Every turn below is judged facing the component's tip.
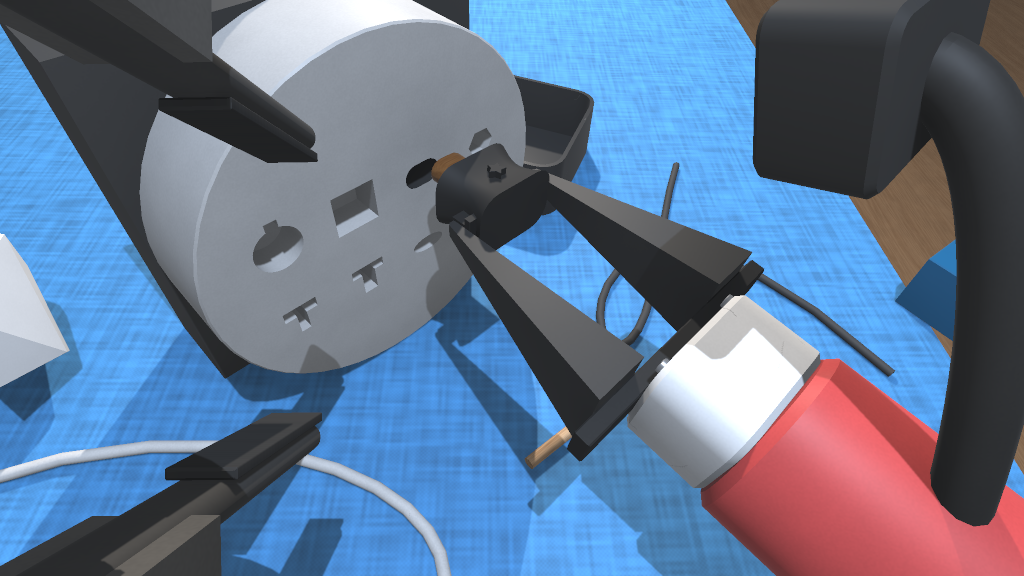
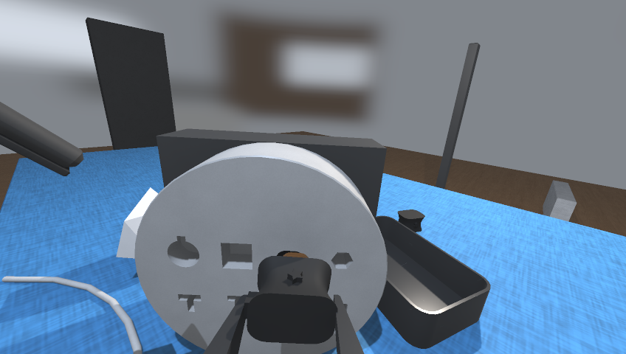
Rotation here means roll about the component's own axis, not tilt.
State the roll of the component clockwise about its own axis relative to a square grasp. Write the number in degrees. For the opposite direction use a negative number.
-6
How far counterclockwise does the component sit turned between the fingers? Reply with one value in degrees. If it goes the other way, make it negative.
6
